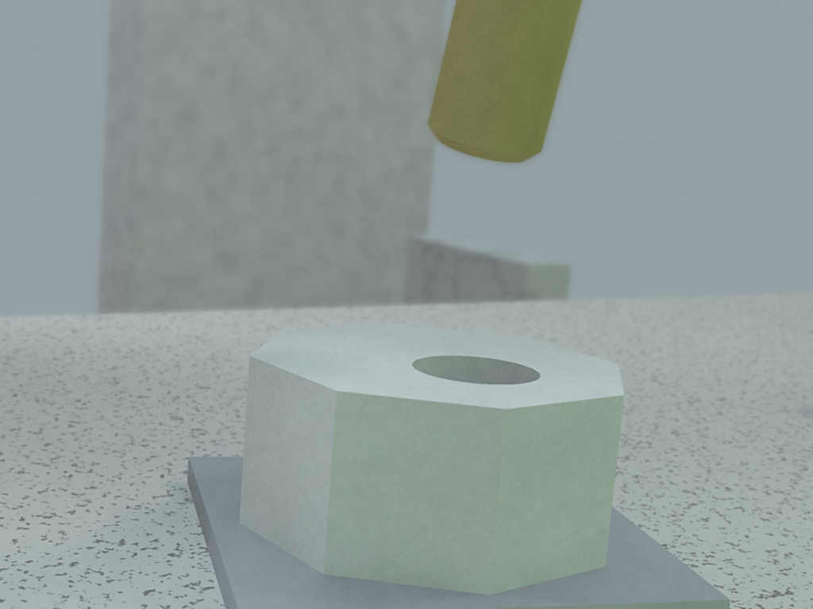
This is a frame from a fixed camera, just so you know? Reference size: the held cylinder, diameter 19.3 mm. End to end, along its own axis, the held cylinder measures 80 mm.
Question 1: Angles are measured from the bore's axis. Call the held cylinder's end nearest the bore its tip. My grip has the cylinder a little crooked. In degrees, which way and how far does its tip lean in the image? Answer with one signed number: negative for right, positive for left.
8.9°
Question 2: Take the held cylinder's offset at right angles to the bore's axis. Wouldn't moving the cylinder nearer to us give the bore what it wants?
Yes
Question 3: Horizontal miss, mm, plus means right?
-2.3 mm
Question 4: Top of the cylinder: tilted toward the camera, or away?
Toward
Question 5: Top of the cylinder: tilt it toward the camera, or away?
Away
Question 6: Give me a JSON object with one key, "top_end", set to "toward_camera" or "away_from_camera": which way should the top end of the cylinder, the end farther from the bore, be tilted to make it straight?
{"top_end": "away_from_camera"}
